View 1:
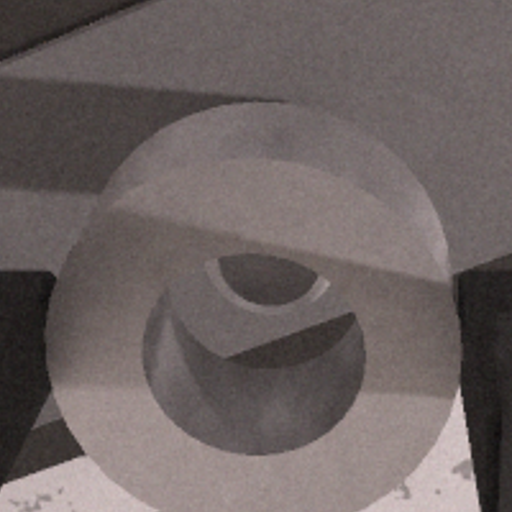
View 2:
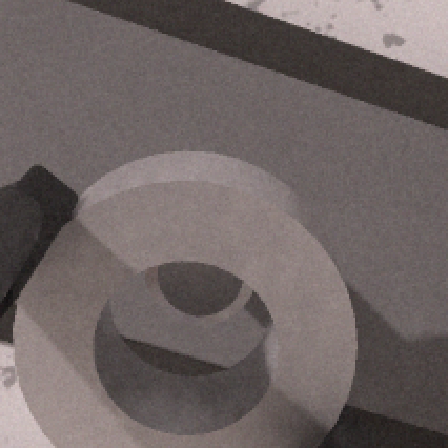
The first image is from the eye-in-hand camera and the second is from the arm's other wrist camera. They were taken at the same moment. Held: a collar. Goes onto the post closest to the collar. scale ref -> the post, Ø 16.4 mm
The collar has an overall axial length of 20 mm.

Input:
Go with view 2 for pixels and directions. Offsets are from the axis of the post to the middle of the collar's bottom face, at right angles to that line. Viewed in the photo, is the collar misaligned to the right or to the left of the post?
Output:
Left
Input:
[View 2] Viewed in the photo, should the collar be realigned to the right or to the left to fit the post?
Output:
Right
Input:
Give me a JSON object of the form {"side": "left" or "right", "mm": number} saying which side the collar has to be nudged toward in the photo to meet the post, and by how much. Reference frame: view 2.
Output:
{"side": "right", "mm": 0.9}
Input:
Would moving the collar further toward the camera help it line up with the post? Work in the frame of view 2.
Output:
Yes
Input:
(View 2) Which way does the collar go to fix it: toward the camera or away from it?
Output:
Toward the camera, 0.8 mm.
